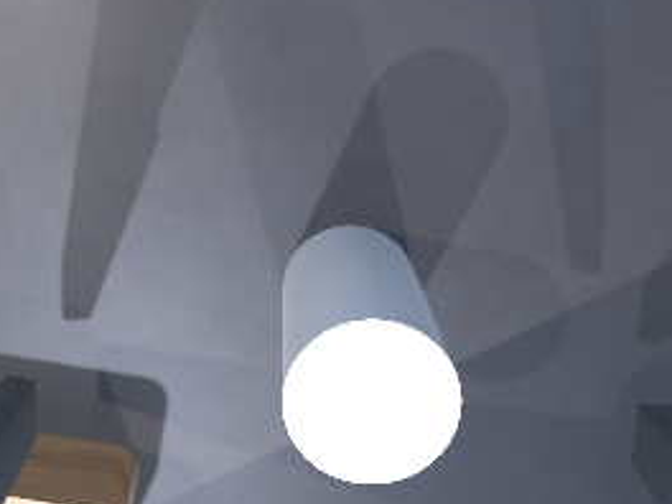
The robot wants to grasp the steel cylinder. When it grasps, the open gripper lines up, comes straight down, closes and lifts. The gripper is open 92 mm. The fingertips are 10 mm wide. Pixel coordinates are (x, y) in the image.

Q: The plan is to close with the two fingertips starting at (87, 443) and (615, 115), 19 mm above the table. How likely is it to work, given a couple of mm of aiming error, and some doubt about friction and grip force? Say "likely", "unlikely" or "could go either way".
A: could go either way
